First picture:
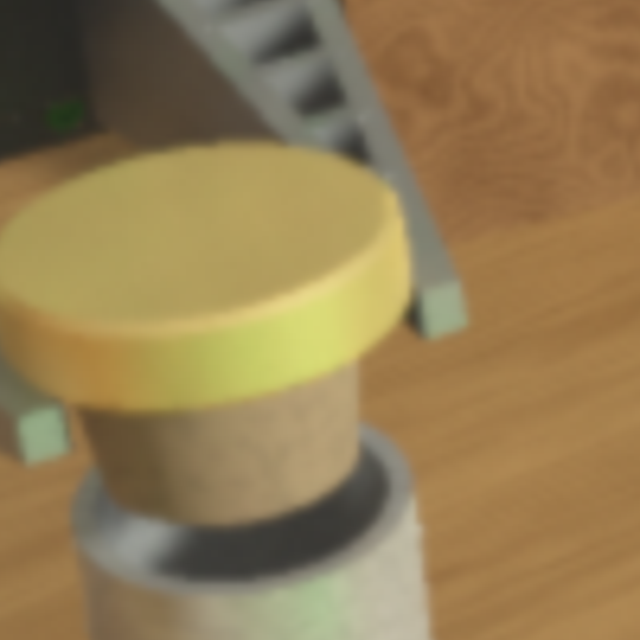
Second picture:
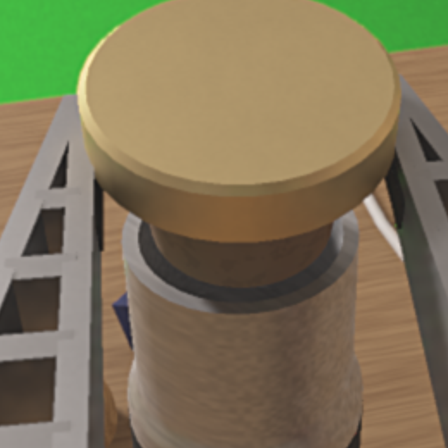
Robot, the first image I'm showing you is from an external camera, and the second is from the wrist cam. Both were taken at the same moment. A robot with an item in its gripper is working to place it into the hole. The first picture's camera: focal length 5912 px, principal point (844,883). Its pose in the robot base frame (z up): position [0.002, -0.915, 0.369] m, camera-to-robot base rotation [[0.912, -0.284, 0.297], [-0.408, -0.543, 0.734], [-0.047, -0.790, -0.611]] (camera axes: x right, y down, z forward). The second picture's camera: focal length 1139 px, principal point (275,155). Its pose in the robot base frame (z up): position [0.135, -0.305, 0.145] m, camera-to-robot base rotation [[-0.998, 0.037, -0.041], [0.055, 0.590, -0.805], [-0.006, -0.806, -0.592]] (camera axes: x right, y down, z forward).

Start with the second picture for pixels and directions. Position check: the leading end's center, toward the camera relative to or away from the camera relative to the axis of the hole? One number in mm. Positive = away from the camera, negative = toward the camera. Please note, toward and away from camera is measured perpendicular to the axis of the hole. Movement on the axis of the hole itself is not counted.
-1.4
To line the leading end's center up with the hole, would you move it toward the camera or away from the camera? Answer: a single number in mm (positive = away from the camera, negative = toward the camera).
1.4
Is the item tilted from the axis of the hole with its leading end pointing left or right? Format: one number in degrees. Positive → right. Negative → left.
-1
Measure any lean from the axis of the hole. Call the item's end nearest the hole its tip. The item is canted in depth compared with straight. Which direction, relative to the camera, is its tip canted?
Away from the camera
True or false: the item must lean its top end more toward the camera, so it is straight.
False
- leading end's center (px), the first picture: (231,463)
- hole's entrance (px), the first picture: (241,498)
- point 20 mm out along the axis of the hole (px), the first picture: (219,329)
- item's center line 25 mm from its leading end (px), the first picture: (191,238)
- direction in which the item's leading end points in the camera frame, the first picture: [0.10, 0.84, 0.53]
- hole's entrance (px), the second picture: (240,231)
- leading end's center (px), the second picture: (241,218)
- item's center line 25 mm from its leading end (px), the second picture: (240,82)
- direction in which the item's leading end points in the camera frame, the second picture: [-0.01, 0.74, 0.68]
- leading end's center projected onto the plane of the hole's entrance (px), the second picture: (242,237)
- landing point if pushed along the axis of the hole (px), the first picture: (235,491)
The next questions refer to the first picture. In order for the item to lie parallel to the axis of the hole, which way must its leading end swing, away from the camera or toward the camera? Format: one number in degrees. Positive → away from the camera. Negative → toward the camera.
6
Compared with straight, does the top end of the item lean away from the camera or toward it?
away
